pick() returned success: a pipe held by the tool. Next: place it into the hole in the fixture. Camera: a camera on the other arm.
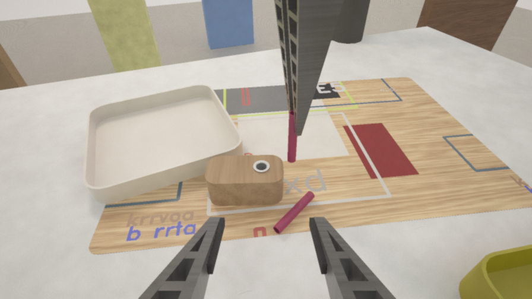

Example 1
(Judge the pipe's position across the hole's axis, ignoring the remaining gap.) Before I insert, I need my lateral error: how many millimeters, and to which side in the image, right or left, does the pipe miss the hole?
29.3 mm, right

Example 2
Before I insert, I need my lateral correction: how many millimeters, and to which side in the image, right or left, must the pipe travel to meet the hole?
29.3 mm, left

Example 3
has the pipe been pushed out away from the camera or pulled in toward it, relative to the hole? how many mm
pushed out away from the camera, 8.9 mm

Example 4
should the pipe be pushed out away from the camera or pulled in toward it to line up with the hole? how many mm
pulled in toward the camera, 8.9 mm

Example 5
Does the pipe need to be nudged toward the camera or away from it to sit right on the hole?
Toward it
